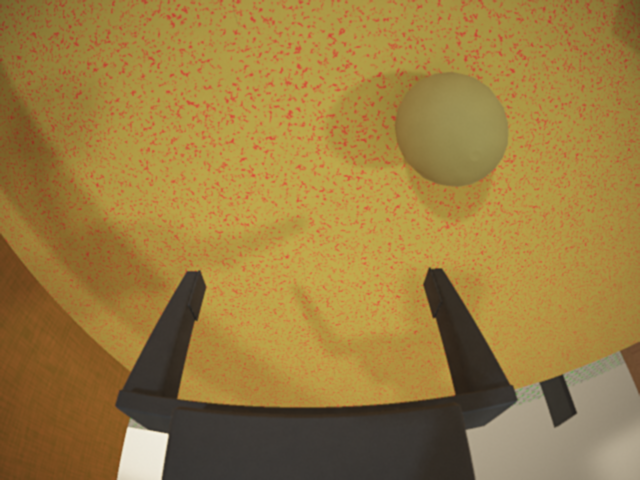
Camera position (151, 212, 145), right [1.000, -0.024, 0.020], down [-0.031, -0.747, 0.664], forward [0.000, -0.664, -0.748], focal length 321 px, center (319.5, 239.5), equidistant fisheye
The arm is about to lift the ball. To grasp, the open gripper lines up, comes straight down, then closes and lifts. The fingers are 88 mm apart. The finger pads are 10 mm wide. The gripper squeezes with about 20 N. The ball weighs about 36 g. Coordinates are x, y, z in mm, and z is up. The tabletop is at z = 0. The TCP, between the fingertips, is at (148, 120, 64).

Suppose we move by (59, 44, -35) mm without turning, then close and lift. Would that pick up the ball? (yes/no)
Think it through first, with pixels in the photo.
Open fingertips: (350, 128) and (537, 144)
Their height above the table: 29 mm
Way in: clear.
The fingers overlap it by 20 mm from their tips.
Width at the pads: 47 mm
Once gripped, the pads press on it about 10° from head-on.
Weight: about 36 g
Center of mass: (451, 129), 1 mm horizontally from the middle of where it's gripped
The pads can hold that.
Answer: yes

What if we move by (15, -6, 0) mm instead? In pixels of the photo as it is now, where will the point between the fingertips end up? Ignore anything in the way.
(353, 287)

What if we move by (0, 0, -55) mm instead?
(313, 197)

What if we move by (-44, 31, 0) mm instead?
(180, 219)

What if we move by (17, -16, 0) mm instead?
(357, 303)

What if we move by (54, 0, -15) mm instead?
(439, 247)

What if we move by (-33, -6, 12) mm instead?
(229, 313)

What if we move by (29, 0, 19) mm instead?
(397, 316)

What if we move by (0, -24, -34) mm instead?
(316, 259)
